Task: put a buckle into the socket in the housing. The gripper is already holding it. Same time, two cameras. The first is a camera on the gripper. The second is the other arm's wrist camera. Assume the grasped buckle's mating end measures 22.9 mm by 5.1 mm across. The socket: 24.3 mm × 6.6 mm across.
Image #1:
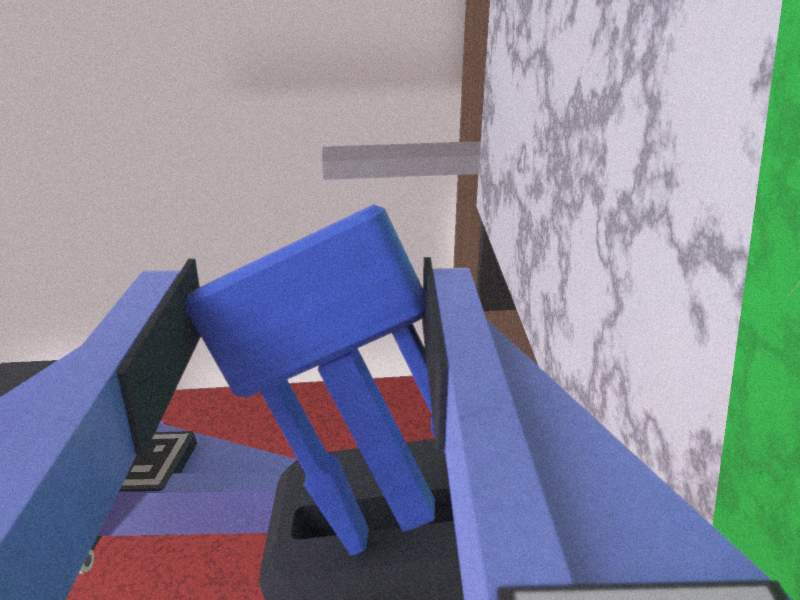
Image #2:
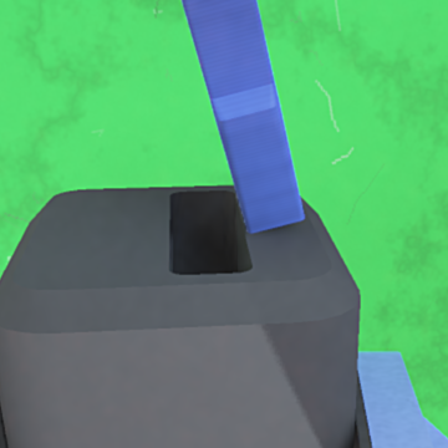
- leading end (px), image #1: [420, 517]
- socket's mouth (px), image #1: [375, 513]
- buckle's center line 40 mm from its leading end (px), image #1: [282, 250]
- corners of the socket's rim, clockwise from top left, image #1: [295, 507], [455, 487], [460, 520], [289, 540]
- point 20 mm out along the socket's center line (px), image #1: [351, 401]
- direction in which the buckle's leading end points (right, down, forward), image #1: [0.43, 0.88, 0.20]
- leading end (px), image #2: [261, 164]
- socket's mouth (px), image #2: [206, 226]
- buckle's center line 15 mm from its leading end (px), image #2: [222, 9]
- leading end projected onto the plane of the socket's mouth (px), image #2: [261, 203]
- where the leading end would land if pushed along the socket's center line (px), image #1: [423, 537]
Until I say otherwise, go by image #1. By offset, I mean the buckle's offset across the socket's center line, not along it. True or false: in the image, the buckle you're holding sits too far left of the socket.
False
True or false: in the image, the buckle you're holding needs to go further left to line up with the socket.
True
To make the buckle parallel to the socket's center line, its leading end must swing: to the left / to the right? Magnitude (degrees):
left, 16°
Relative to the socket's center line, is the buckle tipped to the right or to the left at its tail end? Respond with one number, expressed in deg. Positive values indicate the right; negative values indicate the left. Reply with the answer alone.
-16
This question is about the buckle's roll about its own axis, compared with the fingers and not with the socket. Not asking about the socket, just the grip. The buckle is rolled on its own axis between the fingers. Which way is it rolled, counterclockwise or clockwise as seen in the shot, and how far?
Clockwise, 4°
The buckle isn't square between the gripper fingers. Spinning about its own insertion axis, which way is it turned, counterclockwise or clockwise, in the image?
clockwise
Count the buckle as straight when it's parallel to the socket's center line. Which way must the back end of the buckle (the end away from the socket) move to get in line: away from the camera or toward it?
Toward it
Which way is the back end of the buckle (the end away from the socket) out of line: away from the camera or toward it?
Away from the camera
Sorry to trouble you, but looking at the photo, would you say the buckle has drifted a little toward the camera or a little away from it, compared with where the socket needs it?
toward
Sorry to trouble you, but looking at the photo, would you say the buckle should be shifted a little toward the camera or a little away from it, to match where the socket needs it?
away
